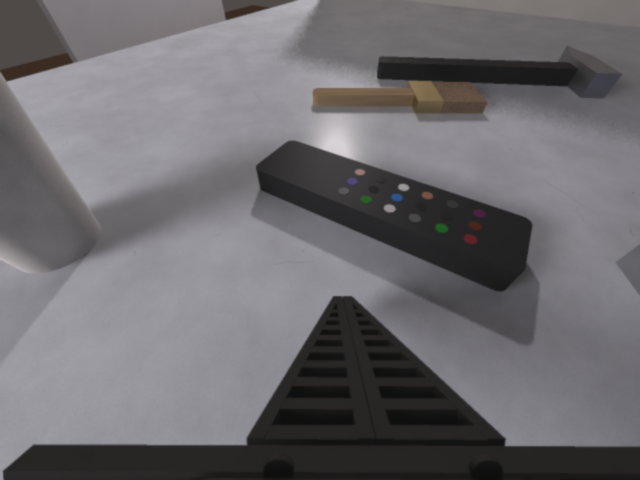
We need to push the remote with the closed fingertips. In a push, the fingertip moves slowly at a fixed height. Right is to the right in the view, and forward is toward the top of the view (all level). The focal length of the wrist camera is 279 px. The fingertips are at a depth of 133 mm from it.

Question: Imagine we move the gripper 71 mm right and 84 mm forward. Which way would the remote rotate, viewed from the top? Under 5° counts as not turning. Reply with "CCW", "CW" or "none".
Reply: CCW

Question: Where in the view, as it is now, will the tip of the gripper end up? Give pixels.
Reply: (440, 193)
